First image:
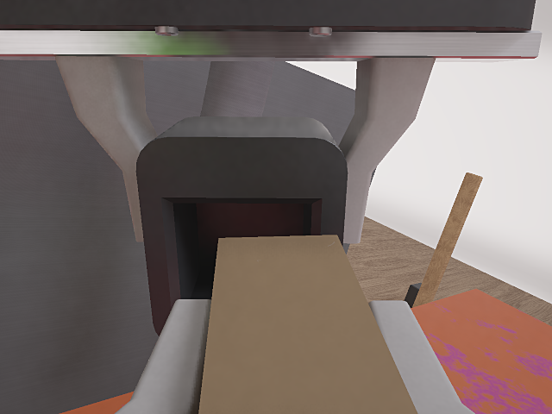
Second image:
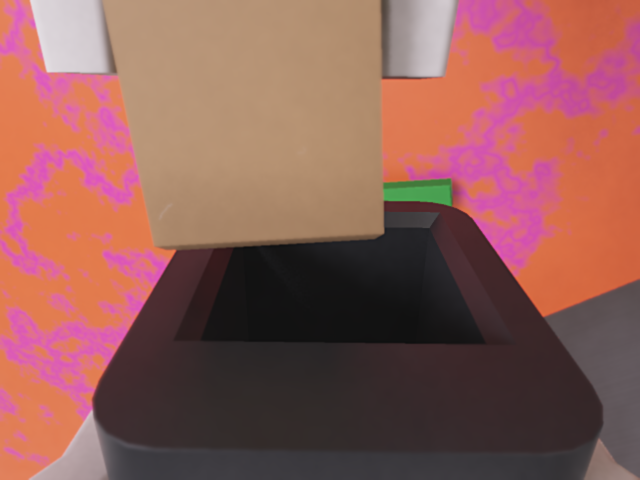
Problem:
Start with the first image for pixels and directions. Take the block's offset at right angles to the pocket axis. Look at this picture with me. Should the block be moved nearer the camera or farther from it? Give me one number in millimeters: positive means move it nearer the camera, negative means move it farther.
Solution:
-1.4 mm

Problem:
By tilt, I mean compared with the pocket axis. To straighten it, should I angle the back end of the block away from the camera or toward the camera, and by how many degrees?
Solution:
Toward the camera, 3 degrees

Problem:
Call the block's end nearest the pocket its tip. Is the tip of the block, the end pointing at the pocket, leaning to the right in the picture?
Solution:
No

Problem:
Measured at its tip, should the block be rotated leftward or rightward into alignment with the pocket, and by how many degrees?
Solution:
Rightward, 5°

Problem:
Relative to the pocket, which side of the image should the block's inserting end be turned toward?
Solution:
Right

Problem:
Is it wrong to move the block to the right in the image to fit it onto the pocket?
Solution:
Yes
